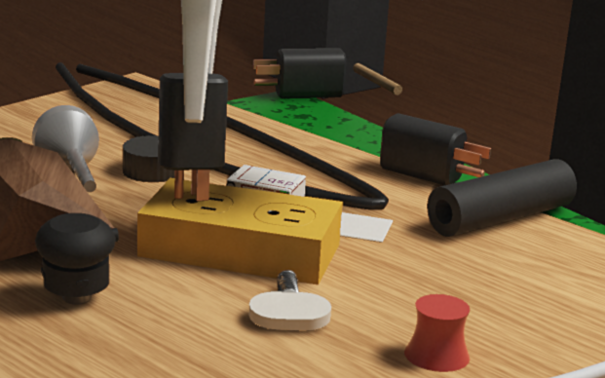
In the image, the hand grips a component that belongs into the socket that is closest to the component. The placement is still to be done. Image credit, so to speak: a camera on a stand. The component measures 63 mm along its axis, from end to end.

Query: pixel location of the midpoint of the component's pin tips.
(189, 197)

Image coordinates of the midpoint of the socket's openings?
(202, 202)

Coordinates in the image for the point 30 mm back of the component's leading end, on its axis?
(191, 140)

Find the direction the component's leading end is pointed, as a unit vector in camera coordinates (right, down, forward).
[-0.04, 0.96, 0.27]

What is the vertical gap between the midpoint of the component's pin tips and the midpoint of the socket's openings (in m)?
0.0015 m

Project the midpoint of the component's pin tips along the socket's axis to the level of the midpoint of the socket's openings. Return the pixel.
(189, 200)

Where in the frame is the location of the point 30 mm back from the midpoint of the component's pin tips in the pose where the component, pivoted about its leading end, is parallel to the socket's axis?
(190, 143)

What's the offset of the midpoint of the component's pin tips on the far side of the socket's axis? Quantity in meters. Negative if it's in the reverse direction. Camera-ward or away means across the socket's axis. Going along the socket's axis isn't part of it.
+0.0022

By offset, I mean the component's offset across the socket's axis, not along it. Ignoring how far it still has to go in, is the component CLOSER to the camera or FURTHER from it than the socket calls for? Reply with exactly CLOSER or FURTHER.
FURTHER

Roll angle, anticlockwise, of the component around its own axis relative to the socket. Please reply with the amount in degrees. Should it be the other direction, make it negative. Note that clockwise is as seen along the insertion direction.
+29.9

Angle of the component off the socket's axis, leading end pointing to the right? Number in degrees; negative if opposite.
-0.9

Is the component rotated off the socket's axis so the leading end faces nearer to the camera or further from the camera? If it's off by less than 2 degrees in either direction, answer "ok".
nearer

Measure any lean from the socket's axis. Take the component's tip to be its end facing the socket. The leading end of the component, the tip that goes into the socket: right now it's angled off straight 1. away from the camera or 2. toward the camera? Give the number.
2
